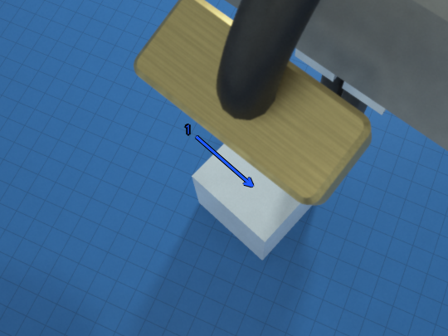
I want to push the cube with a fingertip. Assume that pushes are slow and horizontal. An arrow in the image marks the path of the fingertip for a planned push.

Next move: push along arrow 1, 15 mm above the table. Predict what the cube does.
It slides along with almost no turn.
